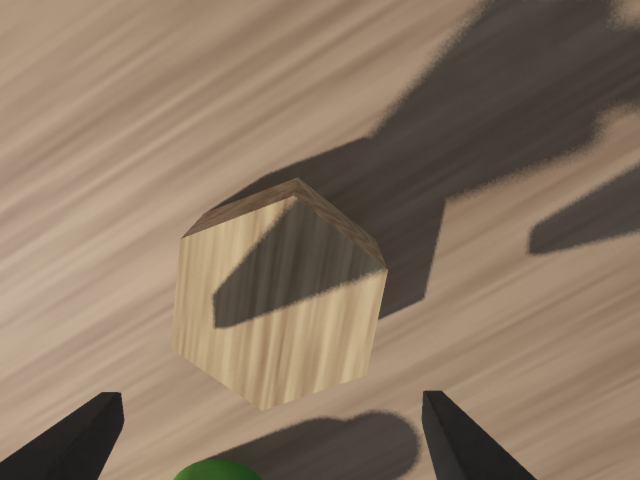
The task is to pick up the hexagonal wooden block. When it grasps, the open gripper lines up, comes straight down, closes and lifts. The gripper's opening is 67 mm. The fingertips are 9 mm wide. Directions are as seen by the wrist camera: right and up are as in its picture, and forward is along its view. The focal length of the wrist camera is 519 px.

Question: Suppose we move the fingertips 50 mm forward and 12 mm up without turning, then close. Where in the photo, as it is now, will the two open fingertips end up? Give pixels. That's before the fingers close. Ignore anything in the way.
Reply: [182, 319] and [391, 319]

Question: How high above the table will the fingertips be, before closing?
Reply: 5 mm

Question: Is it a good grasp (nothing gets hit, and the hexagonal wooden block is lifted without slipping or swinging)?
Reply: Yes

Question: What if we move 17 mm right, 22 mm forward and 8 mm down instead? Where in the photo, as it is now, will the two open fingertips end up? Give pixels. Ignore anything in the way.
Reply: [217, 409] and [469, 407]

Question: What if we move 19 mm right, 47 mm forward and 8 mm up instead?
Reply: [240, 332] and [453, 331]

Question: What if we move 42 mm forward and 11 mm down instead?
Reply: [174, 398] and [395, 397]

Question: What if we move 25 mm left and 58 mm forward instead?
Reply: [115, 351] and [315, 350]

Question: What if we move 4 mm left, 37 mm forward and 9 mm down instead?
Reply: [157, 395] and [384, 394]
